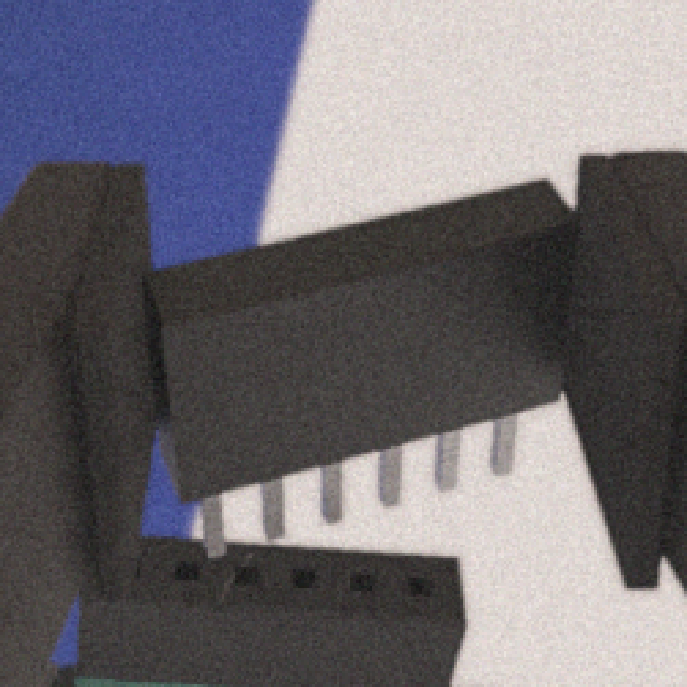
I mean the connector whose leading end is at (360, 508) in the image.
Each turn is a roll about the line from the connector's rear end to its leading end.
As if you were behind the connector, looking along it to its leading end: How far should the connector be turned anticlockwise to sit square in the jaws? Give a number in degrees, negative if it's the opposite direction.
-19
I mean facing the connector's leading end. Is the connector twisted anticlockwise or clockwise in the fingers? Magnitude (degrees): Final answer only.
clockwise, 19°
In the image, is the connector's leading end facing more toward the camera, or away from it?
away
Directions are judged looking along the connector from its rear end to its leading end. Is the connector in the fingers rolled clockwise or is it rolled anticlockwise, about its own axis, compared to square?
anticlockwise
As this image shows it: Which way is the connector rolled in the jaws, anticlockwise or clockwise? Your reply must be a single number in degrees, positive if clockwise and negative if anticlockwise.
-19
